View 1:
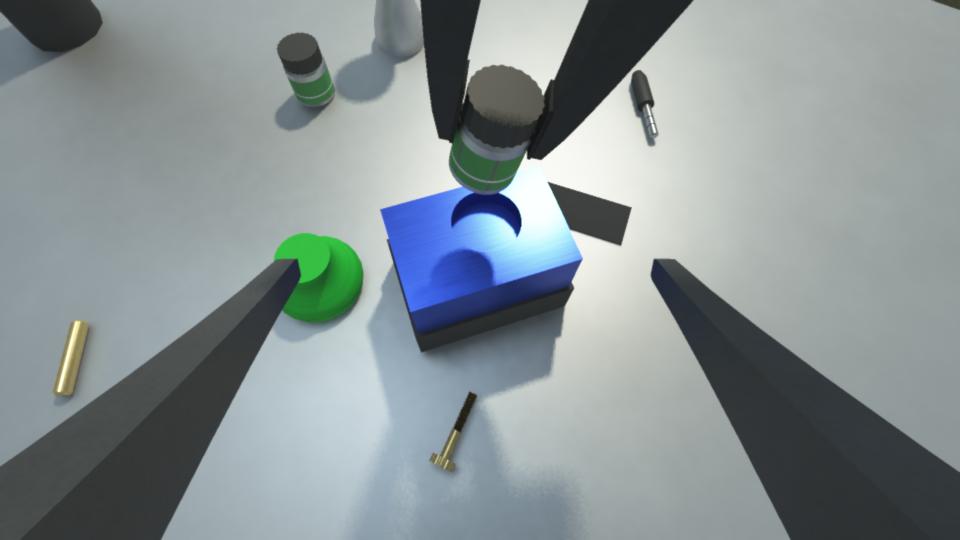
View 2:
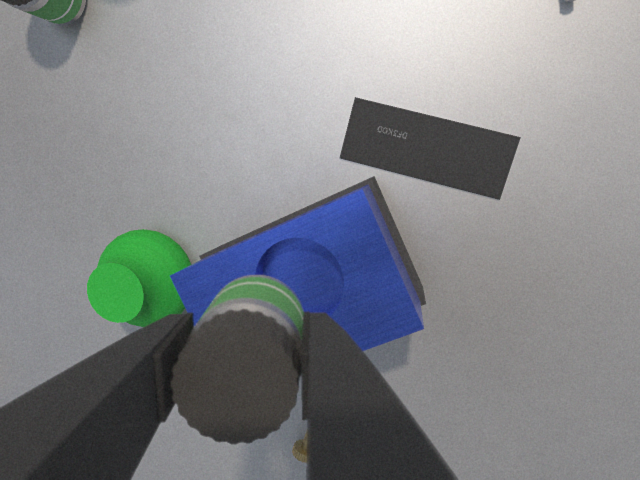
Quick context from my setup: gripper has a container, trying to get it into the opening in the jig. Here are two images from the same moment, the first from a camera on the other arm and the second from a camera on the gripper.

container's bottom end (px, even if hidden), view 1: (481, 167)
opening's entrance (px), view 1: (486, 220)
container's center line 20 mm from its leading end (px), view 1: (491, 139)
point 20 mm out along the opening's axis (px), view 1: (487, 200)
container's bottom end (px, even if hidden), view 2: (258, 318)
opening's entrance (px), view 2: (298, 282)
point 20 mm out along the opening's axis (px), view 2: (287, 296)
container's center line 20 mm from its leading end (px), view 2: (249, 343)
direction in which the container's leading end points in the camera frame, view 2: [-0.02, -0.17, 0.98]
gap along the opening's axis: 45.7 mm
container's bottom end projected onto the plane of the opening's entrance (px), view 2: (290, 282)
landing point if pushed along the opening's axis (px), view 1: (479, 219)
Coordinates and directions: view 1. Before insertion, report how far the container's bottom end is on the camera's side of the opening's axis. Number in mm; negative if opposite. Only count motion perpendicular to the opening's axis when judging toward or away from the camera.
-0.3
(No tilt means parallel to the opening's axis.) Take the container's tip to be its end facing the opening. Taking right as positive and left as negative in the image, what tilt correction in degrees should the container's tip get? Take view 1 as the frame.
11°
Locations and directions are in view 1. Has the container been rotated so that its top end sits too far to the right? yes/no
yes
